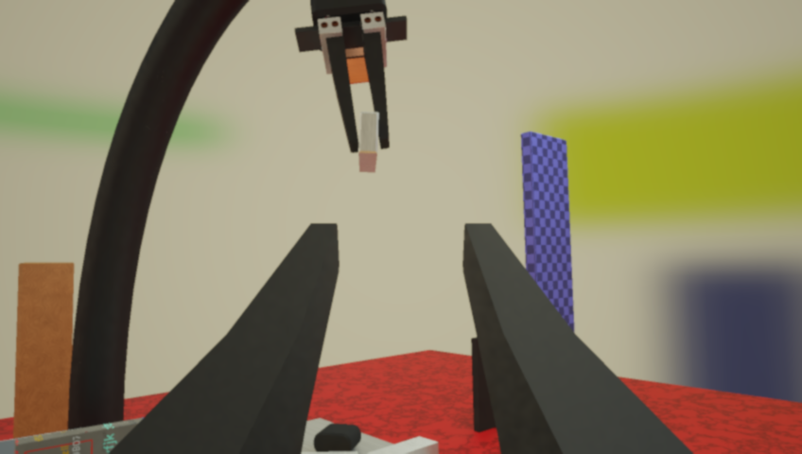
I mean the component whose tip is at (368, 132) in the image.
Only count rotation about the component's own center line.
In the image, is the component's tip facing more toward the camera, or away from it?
toward

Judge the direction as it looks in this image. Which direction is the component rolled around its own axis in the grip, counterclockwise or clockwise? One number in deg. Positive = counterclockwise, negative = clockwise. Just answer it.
-10
